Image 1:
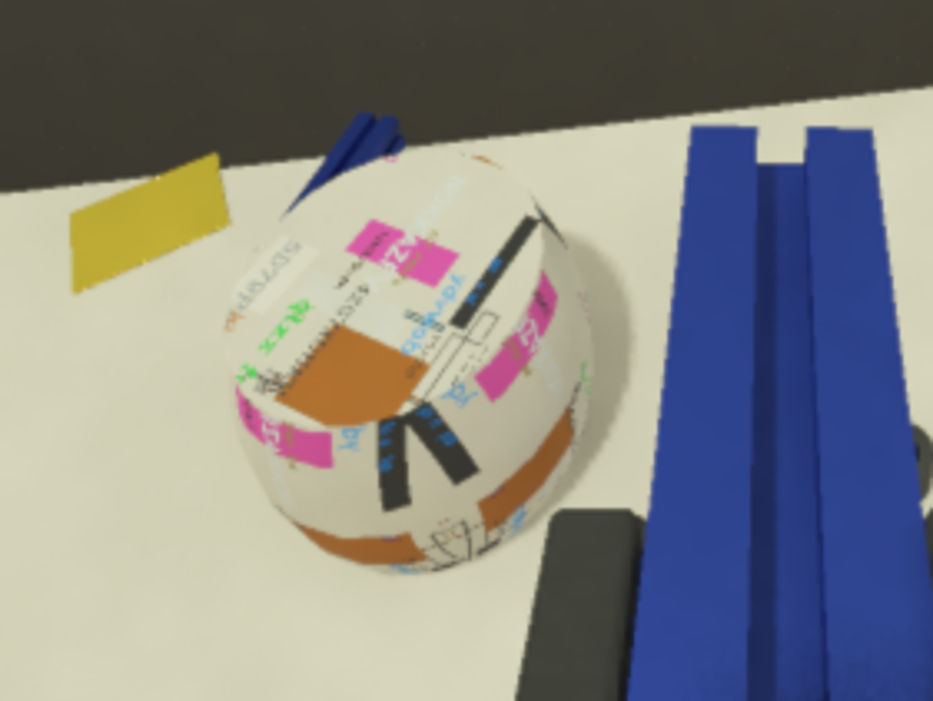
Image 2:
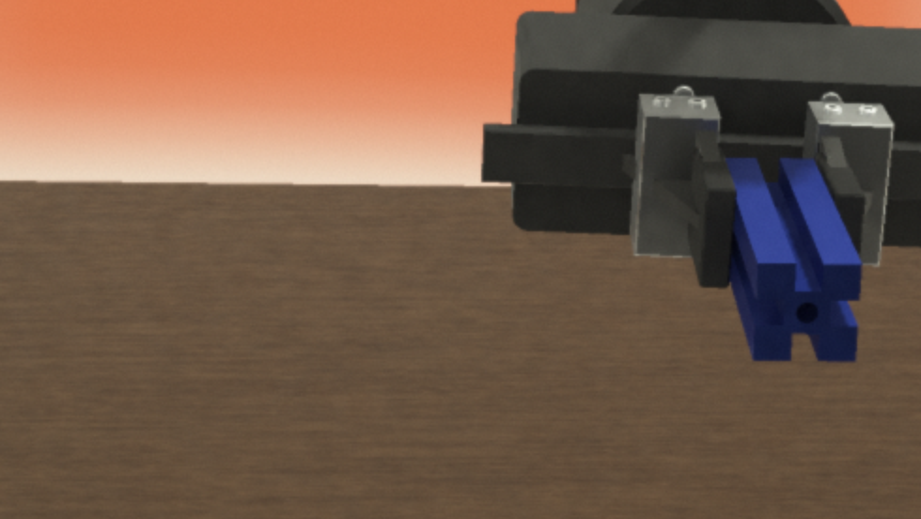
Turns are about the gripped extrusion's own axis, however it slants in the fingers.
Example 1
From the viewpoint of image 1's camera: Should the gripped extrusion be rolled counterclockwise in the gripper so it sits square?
yes
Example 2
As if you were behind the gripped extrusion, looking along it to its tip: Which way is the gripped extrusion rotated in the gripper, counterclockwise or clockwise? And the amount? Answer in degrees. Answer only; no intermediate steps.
clockwise, 1.9°
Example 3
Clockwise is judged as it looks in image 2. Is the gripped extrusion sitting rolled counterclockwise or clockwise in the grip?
counterclockwise
